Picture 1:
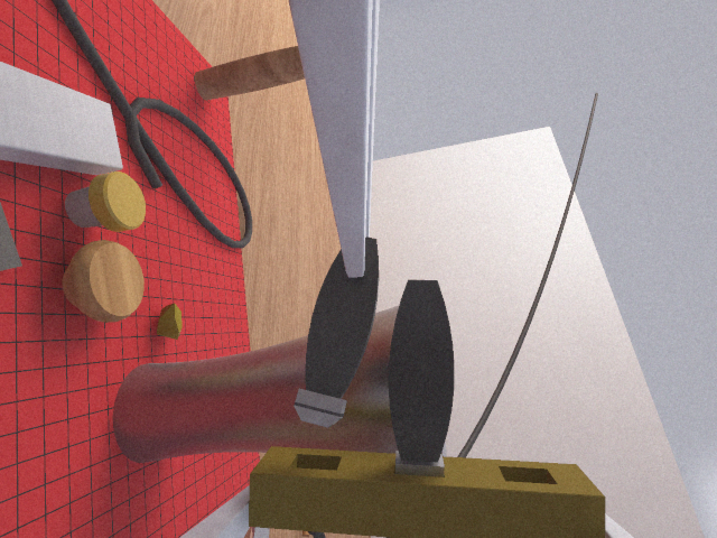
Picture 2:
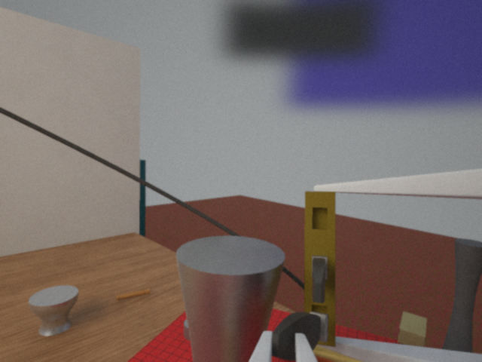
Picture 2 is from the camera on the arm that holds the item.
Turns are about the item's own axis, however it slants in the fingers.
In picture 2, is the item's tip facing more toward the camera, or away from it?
Away
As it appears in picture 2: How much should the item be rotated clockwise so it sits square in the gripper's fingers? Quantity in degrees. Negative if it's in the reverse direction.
-4
